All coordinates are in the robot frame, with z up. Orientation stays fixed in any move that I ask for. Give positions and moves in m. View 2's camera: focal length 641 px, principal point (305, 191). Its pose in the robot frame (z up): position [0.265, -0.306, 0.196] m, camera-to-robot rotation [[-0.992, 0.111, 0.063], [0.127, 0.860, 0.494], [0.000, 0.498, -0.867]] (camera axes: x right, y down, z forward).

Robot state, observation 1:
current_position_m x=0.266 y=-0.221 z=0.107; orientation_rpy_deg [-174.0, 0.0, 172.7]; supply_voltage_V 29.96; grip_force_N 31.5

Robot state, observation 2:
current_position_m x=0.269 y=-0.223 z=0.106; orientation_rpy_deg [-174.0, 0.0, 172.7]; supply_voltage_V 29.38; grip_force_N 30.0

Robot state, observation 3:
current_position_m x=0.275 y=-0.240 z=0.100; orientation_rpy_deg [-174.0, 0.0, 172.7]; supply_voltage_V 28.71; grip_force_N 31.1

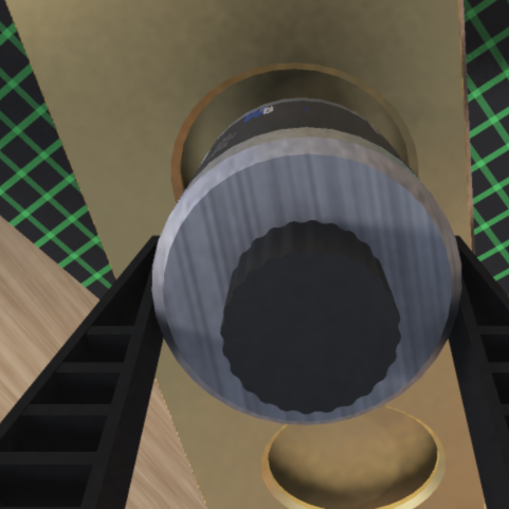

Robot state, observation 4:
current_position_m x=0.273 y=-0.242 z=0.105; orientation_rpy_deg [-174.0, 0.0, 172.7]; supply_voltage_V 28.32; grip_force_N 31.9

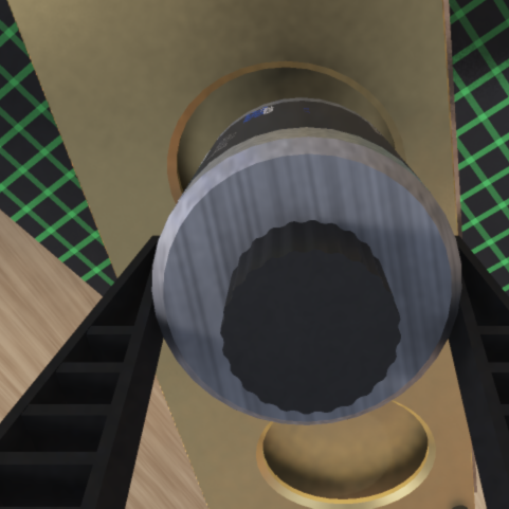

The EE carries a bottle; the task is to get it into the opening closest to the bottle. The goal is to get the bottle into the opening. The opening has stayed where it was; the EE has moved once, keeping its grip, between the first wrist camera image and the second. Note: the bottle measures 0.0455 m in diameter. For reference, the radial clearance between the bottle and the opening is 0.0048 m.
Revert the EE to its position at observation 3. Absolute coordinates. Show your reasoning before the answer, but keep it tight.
Now at x=0.273 y=-0.242 z=0.105
Move by x=0.002 y=0.002 z=-0.005
x: 0.273 + 0.002 = 0.275
y: -0.242 + 0.002 = -0.240
z: 0.105 - 0.005 = 0.100
Answer: x=0.275 y=-0.240 z=0.100
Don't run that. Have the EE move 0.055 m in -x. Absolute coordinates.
x=0.218 y=-0.242 z=0.105
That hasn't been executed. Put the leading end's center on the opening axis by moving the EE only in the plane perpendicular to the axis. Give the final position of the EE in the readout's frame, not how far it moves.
x=0.277 y=-0.239 z=0.105
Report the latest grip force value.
31.9 N
